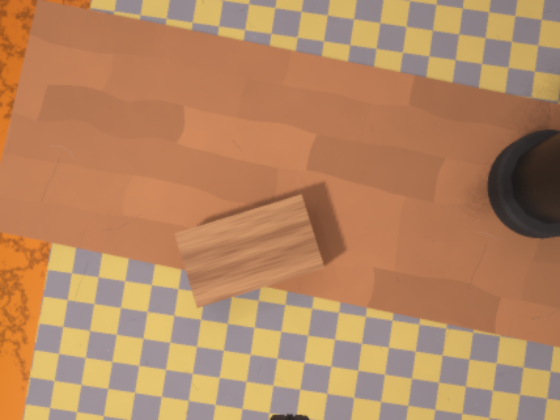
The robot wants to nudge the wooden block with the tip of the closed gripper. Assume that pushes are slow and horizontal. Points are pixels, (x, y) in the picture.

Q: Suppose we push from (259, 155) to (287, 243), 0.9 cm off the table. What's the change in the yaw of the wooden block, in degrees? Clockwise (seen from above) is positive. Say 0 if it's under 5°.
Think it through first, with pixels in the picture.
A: In the picture, it goes mostly down.
The center of mass is at (251, 251).
The push's line passes right of the center of mass.
Pushing down, right of the center of mass, turns it clockwise.
Answer: 30
